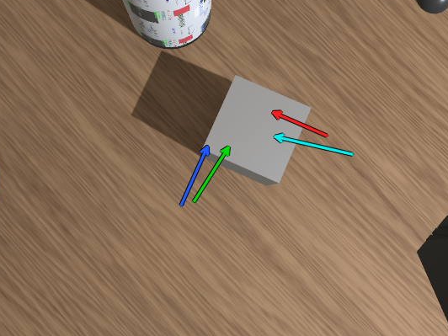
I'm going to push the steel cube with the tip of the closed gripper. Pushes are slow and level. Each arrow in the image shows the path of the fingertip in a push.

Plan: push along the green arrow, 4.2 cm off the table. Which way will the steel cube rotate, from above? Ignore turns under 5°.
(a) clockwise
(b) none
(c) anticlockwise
a
